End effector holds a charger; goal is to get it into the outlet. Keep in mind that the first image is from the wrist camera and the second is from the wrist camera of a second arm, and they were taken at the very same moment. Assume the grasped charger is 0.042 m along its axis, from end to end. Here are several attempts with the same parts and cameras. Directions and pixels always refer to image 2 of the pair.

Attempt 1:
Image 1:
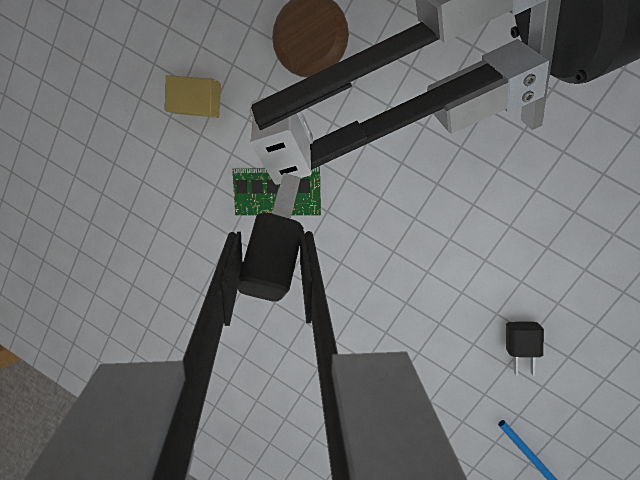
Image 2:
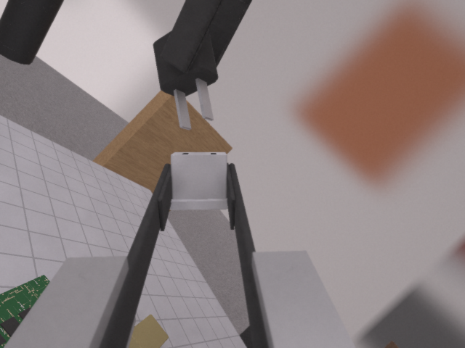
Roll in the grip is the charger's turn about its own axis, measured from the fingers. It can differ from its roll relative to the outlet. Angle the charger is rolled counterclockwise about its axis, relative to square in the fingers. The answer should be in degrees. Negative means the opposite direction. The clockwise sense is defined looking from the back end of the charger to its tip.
-9.0
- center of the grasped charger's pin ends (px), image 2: (196, 124)
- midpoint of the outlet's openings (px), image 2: (199, 153)
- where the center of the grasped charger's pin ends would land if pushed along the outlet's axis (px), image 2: (197, 154)
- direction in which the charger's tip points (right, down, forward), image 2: [0.19, 0.97, -0.15]

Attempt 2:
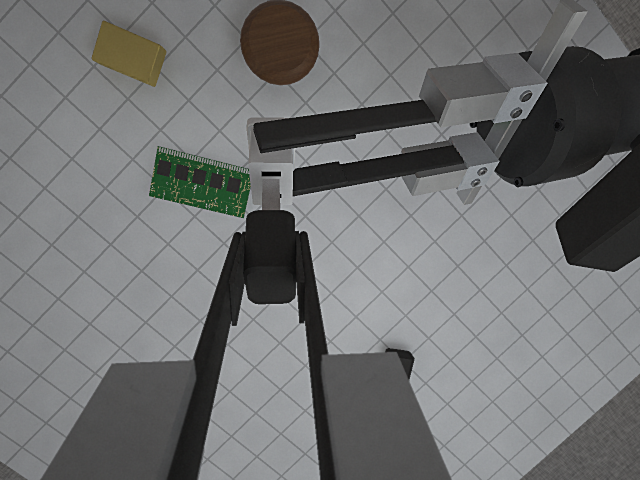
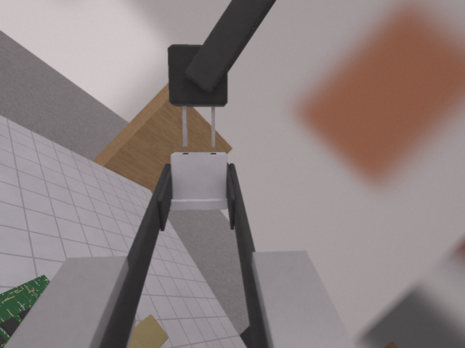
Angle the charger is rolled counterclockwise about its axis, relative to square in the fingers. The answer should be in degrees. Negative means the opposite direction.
0.0
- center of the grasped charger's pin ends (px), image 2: (199, 147)
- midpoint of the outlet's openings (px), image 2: (199, 153)
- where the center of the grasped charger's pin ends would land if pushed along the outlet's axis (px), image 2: (199, 153)
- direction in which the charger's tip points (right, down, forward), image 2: [-0.01, 0.99, 0.16]

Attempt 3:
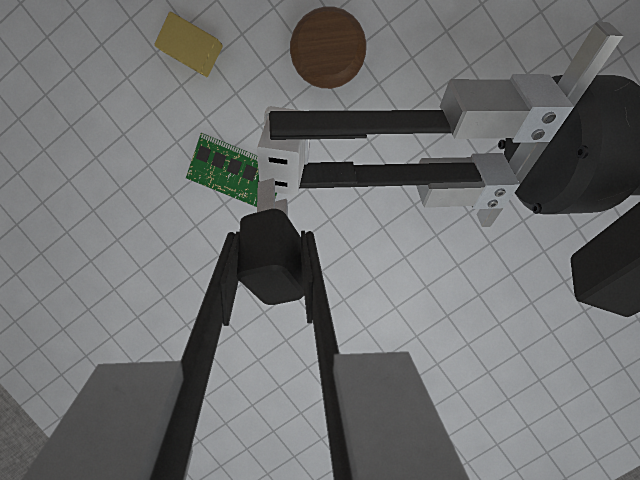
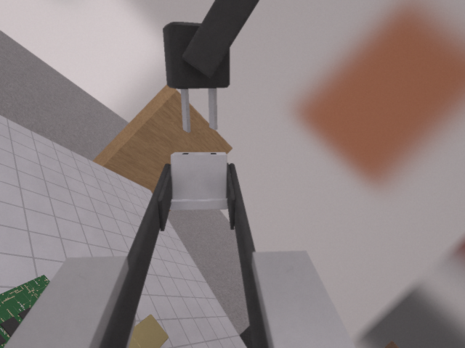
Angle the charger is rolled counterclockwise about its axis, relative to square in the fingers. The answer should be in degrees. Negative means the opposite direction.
21.6
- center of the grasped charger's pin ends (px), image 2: (200, 130)
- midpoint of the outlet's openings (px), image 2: (199, 153)
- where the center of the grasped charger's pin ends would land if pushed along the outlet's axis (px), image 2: (200, 153)
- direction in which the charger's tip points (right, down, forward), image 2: [0.00, 0.94, 0.34]

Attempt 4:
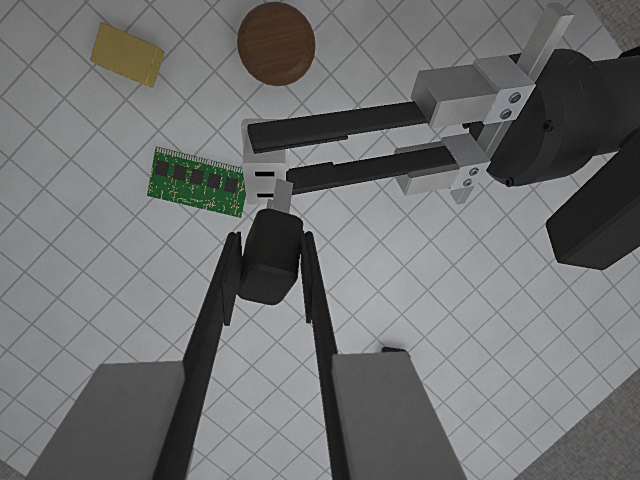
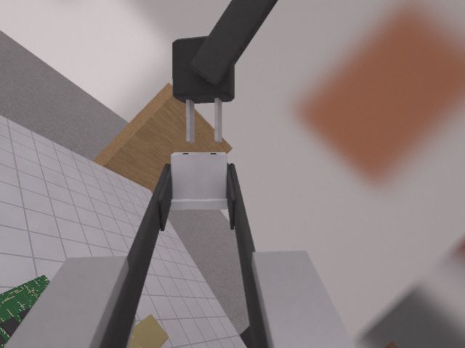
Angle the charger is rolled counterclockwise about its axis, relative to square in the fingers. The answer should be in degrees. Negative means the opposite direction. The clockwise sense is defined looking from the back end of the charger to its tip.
-17.2
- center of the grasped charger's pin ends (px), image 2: (204, 142)
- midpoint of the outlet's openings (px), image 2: (199, 153)
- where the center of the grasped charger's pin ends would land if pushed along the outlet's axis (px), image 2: (204, 154)
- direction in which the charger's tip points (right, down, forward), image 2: [0.00, 1.00, 0.03]

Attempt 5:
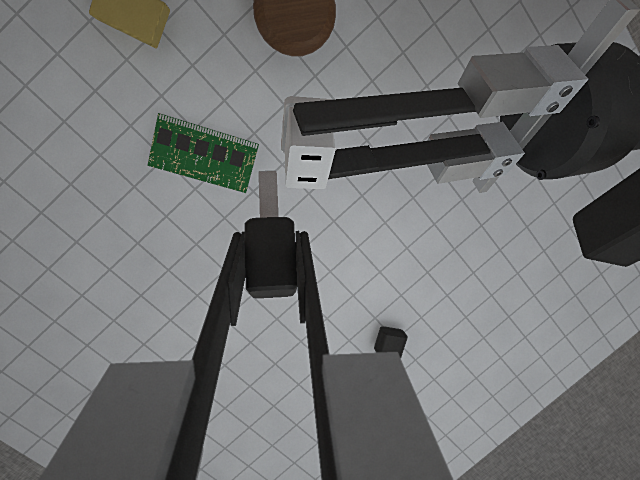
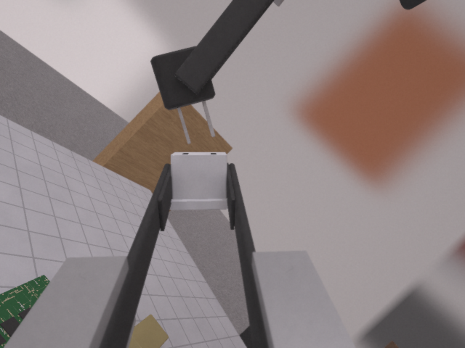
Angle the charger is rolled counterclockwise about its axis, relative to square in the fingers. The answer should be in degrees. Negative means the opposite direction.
-0.3
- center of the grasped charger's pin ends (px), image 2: (201, 139)
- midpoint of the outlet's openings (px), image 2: (199, 153)
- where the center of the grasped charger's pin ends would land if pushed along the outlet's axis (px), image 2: (201, 151)
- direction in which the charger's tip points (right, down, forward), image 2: [0.26, 0.94, 0.21]
